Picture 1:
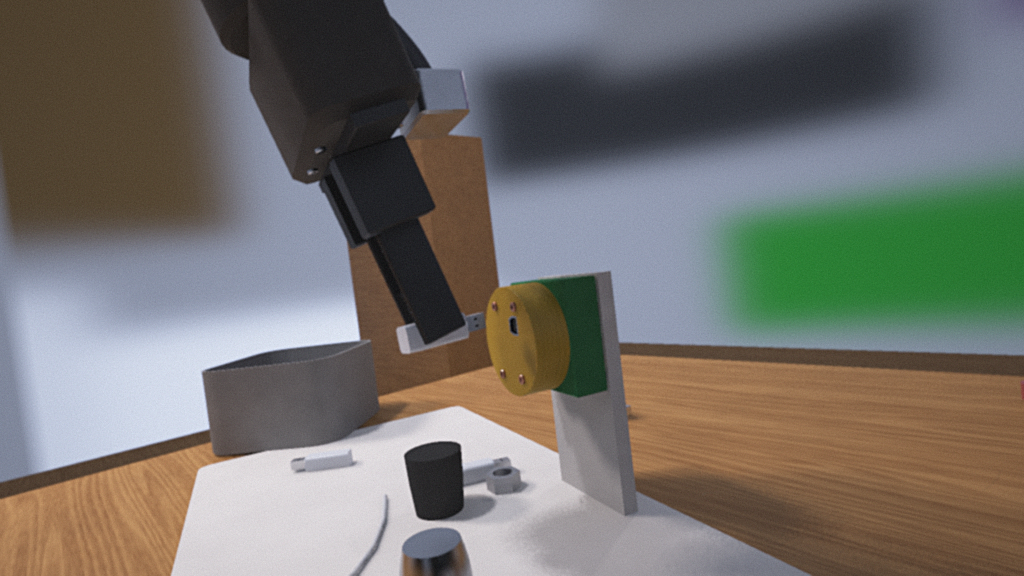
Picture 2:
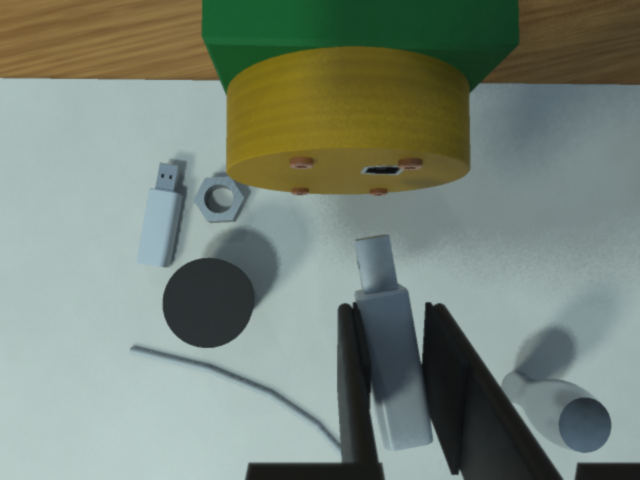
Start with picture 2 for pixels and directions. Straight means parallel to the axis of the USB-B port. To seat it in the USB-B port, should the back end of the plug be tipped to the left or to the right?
left

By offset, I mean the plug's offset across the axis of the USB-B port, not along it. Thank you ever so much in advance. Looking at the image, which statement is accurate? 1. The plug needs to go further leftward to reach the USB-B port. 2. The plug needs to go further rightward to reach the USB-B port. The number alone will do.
2

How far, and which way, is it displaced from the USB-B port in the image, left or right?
2.9 mm left

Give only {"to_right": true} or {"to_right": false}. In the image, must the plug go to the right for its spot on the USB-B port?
{"to_right": true}

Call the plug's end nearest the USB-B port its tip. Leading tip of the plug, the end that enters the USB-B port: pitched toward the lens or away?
Toward the lens

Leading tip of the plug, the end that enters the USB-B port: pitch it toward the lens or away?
Away

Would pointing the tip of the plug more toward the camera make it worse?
Yes

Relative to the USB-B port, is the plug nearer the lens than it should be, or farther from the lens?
Nearer

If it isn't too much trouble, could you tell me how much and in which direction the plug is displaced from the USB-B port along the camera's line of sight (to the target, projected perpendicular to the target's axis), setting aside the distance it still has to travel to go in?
5.8 mm toward the camera
